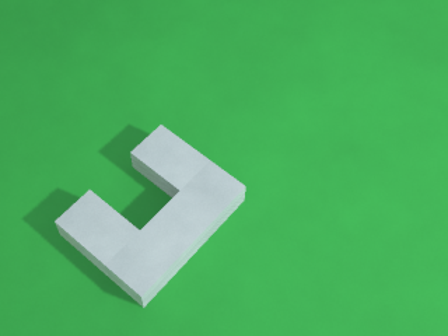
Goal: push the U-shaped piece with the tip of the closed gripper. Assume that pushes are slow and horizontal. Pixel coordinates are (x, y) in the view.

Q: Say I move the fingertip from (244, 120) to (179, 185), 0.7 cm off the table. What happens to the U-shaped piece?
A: It slides along with almost no turn.
